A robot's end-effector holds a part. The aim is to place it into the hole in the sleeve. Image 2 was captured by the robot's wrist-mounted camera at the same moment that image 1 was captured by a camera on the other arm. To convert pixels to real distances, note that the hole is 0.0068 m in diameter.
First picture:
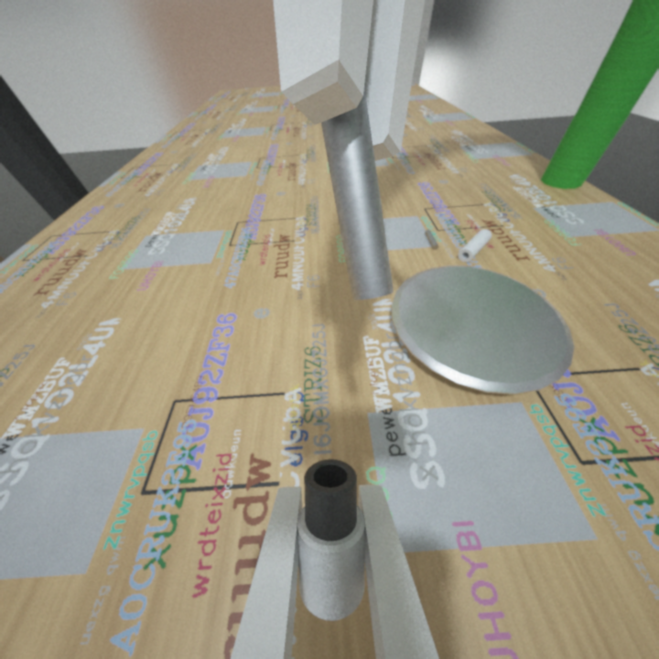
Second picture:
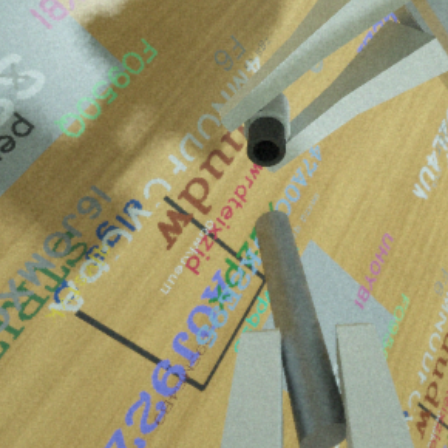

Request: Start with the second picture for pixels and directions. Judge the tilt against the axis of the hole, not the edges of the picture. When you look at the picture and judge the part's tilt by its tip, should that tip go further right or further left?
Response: The tip should go further right.

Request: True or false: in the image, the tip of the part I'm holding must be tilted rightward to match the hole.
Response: True

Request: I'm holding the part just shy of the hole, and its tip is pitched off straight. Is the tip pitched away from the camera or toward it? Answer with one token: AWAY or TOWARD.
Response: TOWARD

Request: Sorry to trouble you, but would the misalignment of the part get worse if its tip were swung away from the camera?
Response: No

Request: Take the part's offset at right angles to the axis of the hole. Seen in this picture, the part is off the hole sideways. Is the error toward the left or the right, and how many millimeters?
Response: Toward the right, 1.7 mm

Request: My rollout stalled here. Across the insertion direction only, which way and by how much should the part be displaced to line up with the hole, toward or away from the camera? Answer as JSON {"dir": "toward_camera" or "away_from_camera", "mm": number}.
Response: {"dir": "away_from_camera", "mm": 10.3}

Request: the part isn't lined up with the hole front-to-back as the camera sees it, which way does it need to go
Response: back, away from the camera
